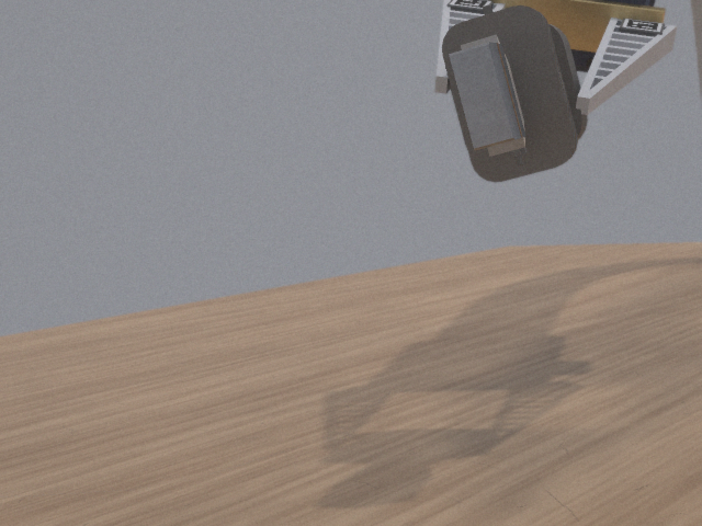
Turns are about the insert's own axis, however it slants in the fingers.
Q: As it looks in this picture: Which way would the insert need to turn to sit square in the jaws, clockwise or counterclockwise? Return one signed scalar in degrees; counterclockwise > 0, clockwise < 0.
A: -24
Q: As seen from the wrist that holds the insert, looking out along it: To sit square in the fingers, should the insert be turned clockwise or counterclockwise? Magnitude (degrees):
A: Counterclockwise, 24°
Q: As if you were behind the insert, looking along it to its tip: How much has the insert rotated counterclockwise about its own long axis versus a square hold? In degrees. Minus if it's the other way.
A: -24
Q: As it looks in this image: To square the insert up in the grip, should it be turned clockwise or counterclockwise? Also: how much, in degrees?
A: Clockwise, 24°
